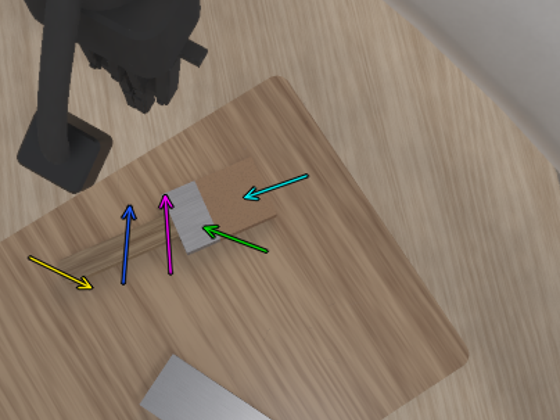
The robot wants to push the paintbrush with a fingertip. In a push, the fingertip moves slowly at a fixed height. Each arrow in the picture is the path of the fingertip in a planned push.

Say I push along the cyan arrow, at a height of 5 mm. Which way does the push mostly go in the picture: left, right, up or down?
left

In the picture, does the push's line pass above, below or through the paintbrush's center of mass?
Through it

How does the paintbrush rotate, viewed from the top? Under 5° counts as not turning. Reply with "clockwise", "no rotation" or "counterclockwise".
no rotation
